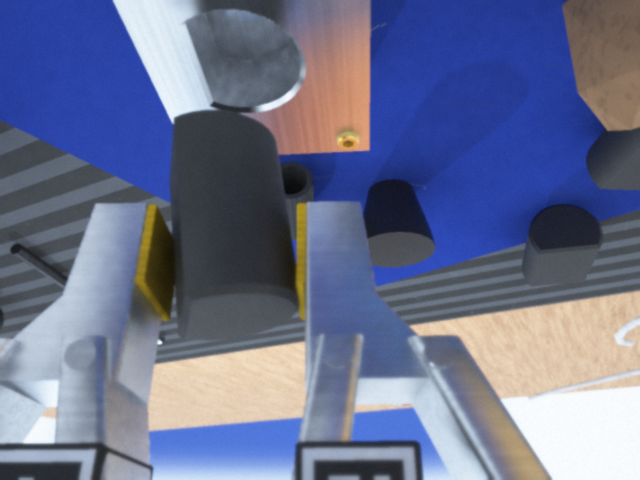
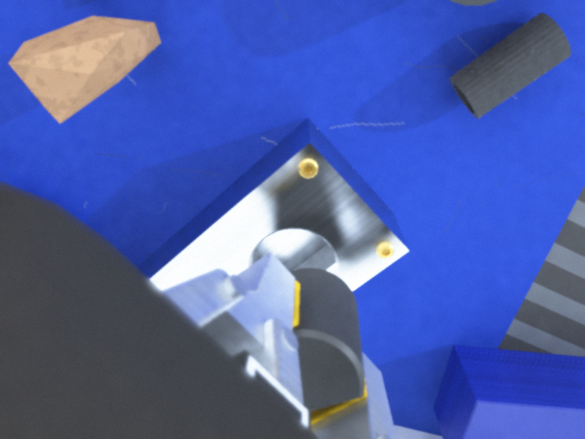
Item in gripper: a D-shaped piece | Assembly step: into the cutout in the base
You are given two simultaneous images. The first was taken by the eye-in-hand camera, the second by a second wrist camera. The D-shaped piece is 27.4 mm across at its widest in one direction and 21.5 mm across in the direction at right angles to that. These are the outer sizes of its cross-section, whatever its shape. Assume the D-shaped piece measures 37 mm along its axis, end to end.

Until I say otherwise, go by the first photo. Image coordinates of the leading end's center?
(210,149)
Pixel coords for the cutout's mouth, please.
(236,67)
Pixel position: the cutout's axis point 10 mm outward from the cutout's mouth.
(233,102)
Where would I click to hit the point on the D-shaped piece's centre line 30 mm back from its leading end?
(223,284)
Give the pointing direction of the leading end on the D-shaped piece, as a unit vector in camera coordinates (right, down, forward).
[-0.16, -0.89, 0.42]
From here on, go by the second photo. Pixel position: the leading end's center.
(311,308)
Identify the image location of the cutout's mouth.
(293,268)
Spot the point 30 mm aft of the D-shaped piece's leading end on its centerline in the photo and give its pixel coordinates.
(305,368)
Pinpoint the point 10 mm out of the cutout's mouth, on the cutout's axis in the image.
(293,285)
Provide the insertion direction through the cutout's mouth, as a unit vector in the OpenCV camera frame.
[0.01, -0.44, 0.90]
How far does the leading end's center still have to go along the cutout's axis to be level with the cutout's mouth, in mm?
19.6 mm
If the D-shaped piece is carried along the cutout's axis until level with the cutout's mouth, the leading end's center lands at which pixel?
(309,272)
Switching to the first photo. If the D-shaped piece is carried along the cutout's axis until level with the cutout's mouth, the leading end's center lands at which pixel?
(218,77)
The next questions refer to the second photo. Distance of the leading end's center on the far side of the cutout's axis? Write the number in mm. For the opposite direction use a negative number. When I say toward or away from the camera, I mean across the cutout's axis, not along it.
1.8
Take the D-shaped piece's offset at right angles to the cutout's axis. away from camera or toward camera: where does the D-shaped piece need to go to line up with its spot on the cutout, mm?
toward camera, 1.8 mm
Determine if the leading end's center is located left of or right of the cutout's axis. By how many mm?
Right, 5.2 mm
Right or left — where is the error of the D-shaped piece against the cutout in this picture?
Right
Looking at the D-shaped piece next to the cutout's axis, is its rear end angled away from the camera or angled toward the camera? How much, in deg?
Toward, 9°
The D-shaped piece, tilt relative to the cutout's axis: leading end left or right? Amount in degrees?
Right, 4°
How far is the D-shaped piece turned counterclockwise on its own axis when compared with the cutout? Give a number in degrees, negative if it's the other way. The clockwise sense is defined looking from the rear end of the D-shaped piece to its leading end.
-20
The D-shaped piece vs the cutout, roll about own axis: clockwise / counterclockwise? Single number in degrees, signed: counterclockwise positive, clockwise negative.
-20
